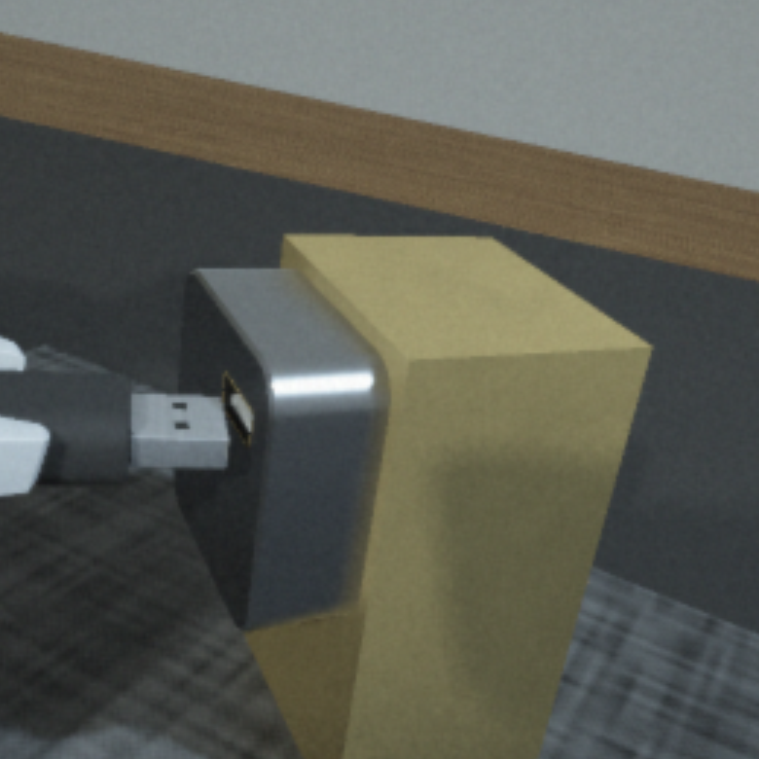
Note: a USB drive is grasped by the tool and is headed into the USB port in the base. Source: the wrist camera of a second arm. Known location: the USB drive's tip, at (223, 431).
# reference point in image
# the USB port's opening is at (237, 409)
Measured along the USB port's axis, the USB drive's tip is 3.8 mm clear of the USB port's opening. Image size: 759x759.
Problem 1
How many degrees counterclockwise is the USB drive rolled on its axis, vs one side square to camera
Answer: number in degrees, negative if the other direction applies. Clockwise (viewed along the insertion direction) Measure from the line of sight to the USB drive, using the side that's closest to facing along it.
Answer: -29
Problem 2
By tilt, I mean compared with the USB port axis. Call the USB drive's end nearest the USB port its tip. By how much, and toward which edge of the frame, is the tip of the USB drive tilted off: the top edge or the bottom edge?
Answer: 6° toward the bottom edge
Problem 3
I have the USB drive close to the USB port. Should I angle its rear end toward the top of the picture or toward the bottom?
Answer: Bottom
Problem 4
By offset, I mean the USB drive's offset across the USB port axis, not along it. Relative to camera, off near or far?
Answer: Near
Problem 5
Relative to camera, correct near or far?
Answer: Far
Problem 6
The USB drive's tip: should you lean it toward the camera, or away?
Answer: away
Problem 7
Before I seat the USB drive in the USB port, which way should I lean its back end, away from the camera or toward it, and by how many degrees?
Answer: Toward the camera, by 10 degrees.
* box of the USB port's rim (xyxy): [222, 372, 252, 448]
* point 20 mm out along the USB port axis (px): (87, 420)
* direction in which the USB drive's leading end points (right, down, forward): [0.95, 0.04, 0.32]
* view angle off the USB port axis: 73 deg
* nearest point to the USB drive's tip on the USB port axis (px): (209, 411)
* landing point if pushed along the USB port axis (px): (251, 429)
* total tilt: 12 deg
